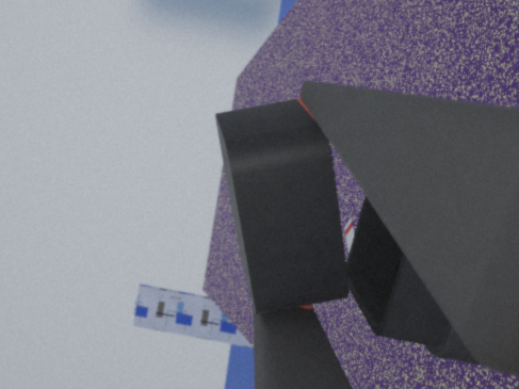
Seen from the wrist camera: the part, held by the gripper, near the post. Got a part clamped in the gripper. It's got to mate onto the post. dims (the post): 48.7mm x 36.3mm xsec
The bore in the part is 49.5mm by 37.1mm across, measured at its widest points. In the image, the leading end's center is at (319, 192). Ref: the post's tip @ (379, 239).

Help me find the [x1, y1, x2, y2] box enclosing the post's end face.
[342, 149, 427, 344]
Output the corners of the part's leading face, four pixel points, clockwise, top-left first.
(292, 93), (329, 130), (352, 310), (313, 237)
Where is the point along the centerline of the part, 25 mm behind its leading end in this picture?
(240, 206)
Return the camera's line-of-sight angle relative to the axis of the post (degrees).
66°
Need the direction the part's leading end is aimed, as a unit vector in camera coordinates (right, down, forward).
[0.98, -0.18, -0.03]
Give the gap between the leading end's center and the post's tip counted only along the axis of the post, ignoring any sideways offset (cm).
2.20 cm
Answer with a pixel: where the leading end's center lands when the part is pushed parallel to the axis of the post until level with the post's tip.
(388, 205)
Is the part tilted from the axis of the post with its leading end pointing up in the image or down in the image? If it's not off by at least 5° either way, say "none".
Up
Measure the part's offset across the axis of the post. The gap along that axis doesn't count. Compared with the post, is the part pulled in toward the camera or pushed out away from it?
Pulled in
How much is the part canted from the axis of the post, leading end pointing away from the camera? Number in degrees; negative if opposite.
-7
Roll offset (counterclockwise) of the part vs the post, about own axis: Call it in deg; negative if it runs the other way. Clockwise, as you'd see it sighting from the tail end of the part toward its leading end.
-2
